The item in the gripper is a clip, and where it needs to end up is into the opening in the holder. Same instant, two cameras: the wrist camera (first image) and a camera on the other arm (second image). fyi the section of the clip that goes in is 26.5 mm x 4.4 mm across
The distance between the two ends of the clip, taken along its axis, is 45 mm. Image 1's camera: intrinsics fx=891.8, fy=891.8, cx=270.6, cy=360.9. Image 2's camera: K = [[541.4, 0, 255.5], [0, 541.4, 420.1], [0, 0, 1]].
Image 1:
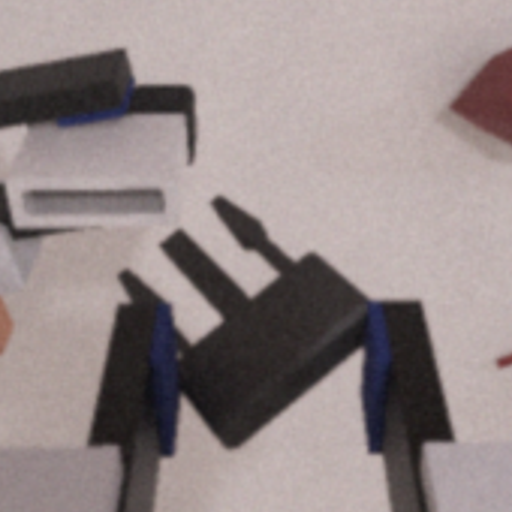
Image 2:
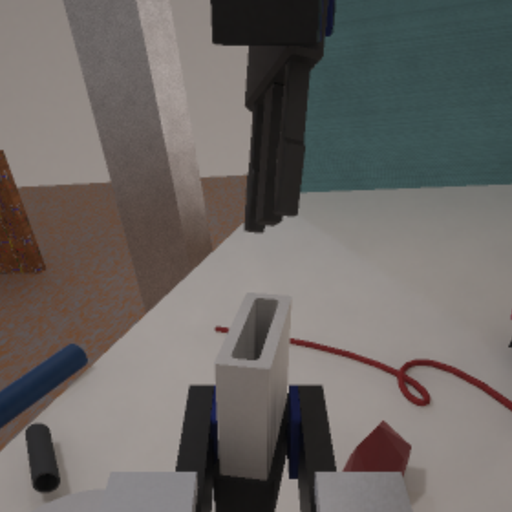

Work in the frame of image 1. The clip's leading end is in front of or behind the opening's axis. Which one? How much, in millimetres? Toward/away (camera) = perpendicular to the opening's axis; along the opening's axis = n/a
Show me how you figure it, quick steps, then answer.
Image 1: tip at x=174, y=242, opening at x=94, y=202
Image 2: tip at x=268, y=223, opening at x=257, y=326
Let g be the gap along the axis, d the offset away from image 1's camera, and s the offset to the right in image 1
s ≈ 15.9 mm
In image 1 it looks 2.7 mm out along the axis: 0.51 g + 0.86 d - 0.07 s = 2.7
In image 2 it looks 21.9 mm out along the axis: 0.89 g - 0.2 d + 0.41 s = 21.9
Solving: g = 16.1 mm, d = -5.1 mm
Answer: 5.1 mm in front
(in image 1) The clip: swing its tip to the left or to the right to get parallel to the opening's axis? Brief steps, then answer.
Tip at x=174, y=242
30 mm back along its center line: x=254, y=327
If it were straight, that would be at x=160, y=345
The difference has a component of 88.3 px to the right
At about 6.4 px/mm, that's 88.3 / 6.4 = 13.8 mm
Its rear end leans asin(13.8 / 30) = 27° that way, so its tip points to the left
Answer: right
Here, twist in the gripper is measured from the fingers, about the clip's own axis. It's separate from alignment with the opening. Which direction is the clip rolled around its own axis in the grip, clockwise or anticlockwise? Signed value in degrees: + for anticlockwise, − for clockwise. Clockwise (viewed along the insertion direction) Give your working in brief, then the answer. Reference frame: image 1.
Across its tip, its midline runs from x=122, y=283 to x=225, y=201
Square in the fingers, that would run from x=112, y=260 to x=232, y=225
So it's rolled about 26° anticlockwise
Answer: +26
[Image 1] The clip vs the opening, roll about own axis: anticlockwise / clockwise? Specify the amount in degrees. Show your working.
Across its tip, its midline runs from x=122, y=283 to x=225, y=201
Matched to the opening, that would run from x=112, y=260 to x=232, y=225
So it's rolled about 26° anticlockwise
Answer: 26° anticlockwise
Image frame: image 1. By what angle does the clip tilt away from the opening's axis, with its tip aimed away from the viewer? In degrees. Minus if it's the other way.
+9
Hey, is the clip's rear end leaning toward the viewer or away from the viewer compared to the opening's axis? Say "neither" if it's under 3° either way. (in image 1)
toward
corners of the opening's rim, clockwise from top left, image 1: x=20, y=190, x=163, y=188, x=166, y=214, x=25, y=216
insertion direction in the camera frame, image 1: [-0.02, -0.63, 0.77]
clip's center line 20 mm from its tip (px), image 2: x=276, y=124
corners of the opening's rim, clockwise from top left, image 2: x=255, y=297, x=279, y=299, x=258, y=360, x=229, y=358
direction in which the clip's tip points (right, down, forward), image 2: [-0.08, 0.99, 0.15]
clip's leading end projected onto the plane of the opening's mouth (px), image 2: x=267, y=293
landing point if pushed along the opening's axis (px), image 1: x=179, y=198
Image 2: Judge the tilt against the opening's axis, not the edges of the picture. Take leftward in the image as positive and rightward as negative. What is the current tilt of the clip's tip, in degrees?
4°
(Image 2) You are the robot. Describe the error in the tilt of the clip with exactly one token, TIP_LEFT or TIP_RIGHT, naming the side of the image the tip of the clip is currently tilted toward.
TIP_LEFT
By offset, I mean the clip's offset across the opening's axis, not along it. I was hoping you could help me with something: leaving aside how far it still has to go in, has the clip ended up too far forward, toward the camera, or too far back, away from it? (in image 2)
back
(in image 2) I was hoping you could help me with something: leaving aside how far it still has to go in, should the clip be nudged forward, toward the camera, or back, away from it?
forward
